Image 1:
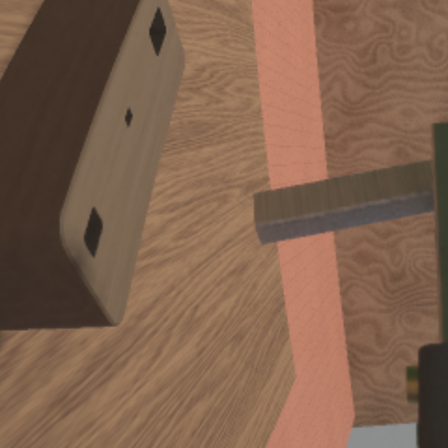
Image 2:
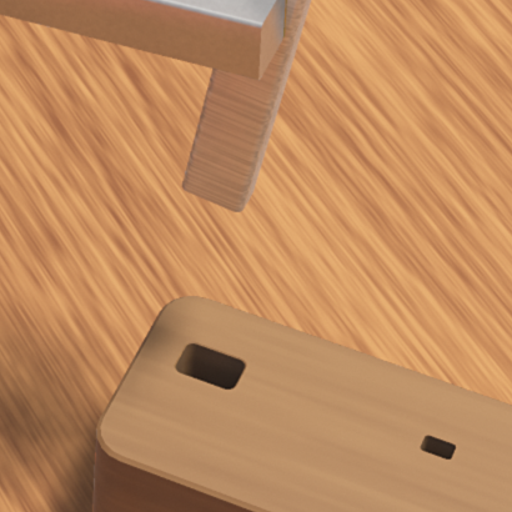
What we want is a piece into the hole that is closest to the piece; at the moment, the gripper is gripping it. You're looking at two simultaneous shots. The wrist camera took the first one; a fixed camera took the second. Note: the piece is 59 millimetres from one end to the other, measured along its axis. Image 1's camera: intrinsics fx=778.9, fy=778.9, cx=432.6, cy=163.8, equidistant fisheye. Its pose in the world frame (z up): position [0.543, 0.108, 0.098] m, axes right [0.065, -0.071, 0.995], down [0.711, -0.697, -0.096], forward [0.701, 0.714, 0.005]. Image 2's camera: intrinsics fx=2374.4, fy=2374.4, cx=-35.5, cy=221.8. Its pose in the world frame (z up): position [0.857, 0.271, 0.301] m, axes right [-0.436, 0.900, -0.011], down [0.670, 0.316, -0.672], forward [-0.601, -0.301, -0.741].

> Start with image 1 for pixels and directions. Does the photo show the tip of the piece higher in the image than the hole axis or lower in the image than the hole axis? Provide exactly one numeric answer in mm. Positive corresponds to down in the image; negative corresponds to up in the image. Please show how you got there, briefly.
Tip at (257, 218), hole at (94, 232)
Gap along the axis ≈ 34.7 mm
Pushed straight in, it lands at (87, 233)
Its miss has a component of 0.8 px down in the image
Scale that way ≈ 5.13 px/mm
Offset = 0.8 / 5.13 = 0.2 mm
Final answer: 0.2

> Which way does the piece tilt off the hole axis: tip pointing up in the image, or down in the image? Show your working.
Tip at (257, 218)
30 mm back along its center line: (417, 188)
If it were straight, that would be at (420, 203)
The difference has a component of 16.1 px up in the image
At about 5.5 px/mm, that's 16.1 / 5.5 = 2.9 mm
Its tail end leans asin(2.9 / 30) = 6° that way, so its tip points down in the image
Final answer: Down

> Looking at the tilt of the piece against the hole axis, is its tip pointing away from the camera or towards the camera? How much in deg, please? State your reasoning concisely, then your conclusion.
If it were straight, the piece would be seen about 77° from end-on
It's seen about 81° from end-on
Its tail end leans 81 - 77 = 4° away from the camera, so its tip points towards the camera
Final answer: Towards, 4°

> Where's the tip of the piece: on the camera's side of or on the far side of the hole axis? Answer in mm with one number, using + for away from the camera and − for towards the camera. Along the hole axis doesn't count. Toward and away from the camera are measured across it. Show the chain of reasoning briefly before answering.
Image 1: tip at (257, 218), hole at (94, 232)
Image 2: tip at (217, 187), hole at (210, 365)
Let g be the gap along the axis, d the offset away from image 1's camera, and s the offset downward in image 1
s ≈ 0.1 mm
In image 1 it looks 30.1 mm out along the axis: 0.91 g + 0.42 d = 30.1
In image 2 it looks 24.0 mm out along the axis: 0.63 g - 0.7 d - 0.33 s = 24.0
Solving: g = 34.6 mm, d = -3.2 mm
Final answer: -3.2

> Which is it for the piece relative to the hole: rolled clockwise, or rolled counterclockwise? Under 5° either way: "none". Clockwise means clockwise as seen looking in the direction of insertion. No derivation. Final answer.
none
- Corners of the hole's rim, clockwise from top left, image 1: (93, 204), (104, 224), (94, 260), (83, 240)
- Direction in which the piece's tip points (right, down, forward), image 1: [-0.98, 0.19, -0.08]
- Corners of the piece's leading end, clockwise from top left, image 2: (195, 160), (256, 186), (240, 214), (179, 188)
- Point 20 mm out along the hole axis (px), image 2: (219, 275)
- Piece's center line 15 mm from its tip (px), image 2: (239, 112)
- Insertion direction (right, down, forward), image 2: [0.01, 0.67, 0.74]
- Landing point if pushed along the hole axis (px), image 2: (201, 349)

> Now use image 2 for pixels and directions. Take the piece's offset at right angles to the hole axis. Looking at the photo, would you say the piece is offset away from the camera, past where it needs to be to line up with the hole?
Yes

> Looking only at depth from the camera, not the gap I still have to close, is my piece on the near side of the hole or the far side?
It's on the far side.
